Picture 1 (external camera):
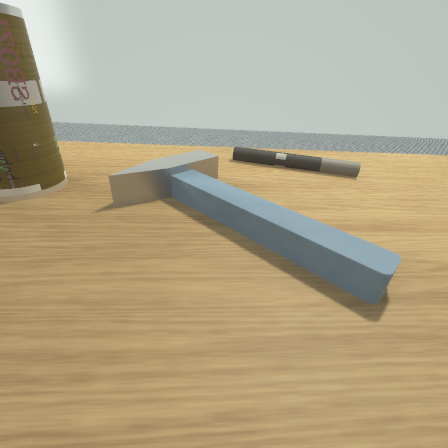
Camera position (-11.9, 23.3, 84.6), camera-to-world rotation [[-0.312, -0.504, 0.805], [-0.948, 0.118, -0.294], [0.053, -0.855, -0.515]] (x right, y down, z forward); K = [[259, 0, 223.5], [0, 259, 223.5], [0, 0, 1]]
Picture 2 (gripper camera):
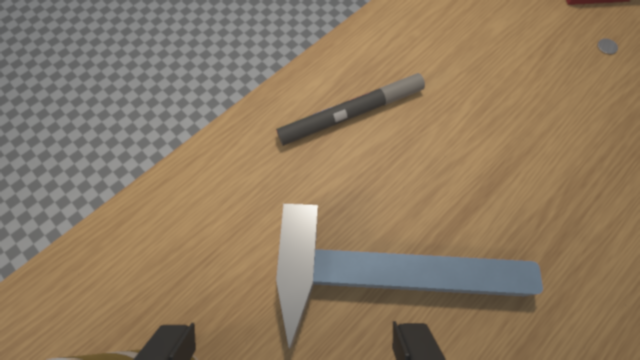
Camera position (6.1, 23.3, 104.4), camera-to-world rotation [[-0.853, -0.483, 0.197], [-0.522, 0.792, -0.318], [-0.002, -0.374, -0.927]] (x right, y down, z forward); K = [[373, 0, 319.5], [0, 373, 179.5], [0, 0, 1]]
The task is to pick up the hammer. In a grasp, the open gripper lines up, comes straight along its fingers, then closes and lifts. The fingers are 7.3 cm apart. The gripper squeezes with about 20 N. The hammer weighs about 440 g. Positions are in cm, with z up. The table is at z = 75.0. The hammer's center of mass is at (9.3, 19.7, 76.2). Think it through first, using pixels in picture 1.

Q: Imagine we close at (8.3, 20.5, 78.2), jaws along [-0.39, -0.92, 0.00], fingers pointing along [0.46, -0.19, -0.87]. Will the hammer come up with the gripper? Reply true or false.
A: Open fingertips: (127, 155) and (218, 162)
Their height above the table: 3.2 cm
Way in: clear.
Between the pads: nothing. They close 0.5 cm short of it.
Answer: false
